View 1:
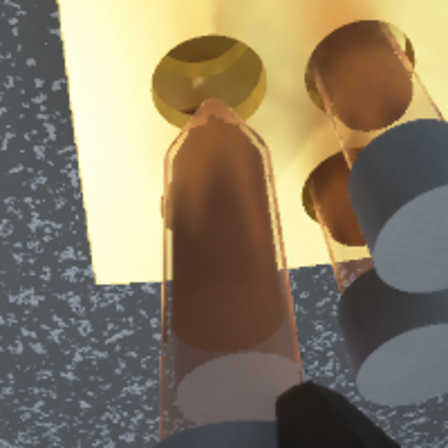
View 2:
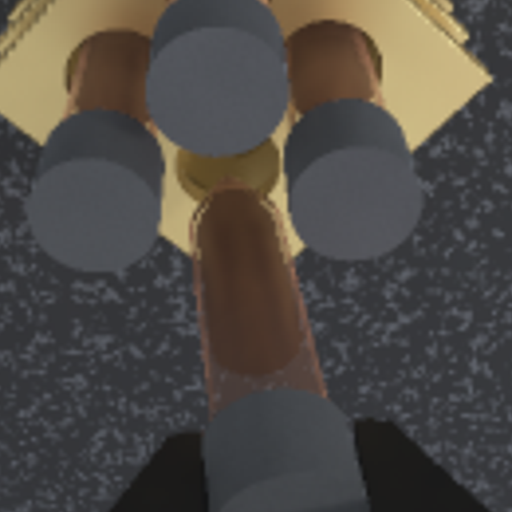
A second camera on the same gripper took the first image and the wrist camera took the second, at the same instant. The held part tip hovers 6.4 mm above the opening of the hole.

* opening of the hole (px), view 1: [209, 86]
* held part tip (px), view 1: [213, 107]
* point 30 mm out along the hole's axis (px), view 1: [230, 201]
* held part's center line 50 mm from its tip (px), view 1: [230, 366]
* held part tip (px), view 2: [228, 184]
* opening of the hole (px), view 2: [228, 166]
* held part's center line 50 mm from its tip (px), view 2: [262, 374]
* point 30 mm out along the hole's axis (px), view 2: [230, 263]
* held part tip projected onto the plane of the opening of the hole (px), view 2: [228, 166]
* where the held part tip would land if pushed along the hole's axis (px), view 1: [209, 86]

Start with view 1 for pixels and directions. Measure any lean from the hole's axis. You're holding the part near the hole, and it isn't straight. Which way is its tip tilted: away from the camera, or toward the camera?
toward

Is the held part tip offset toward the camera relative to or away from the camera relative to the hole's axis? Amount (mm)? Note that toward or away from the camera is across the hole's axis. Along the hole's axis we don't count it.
0.0 mm

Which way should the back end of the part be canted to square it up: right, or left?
It should be canted right.

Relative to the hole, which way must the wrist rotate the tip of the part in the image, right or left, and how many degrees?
Left, 4 degrees

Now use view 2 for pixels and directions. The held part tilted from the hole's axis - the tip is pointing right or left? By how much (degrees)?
left, 5°

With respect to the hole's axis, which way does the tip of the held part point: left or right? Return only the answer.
left

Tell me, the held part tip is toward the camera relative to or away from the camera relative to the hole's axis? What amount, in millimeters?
0.0 mm
